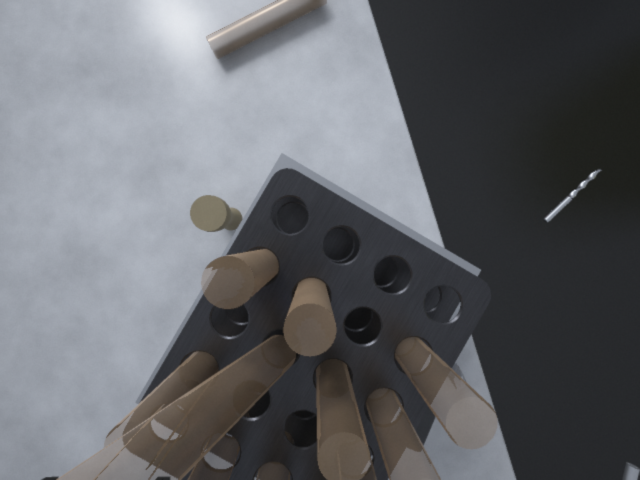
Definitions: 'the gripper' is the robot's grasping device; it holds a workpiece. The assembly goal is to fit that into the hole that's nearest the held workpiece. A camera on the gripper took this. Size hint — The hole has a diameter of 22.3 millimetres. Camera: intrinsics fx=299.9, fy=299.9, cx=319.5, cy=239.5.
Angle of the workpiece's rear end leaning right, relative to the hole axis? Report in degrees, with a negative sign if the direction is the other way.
-17
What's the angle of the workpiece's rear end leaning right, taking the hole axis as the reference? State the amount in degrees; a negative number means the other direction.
-17
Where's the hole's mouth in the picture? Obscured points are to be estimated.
[281, 348]
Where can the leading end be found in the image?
[280, 351]
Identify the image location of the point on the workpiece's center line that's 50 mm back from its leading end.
[232, 391]
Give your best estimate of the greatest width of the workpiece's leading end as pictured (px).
32 px
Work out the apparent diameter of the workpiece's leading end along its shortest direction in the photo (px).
28 px
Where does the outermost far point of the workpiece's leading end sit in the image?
[276, 366]
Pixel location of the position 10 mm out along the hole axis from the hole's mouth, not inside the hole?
[279, 354]
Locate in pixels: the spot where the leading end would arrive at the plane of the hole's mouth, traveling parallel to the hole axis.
[281, 348]
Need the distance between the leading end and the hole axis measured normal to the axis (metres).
0.000 m
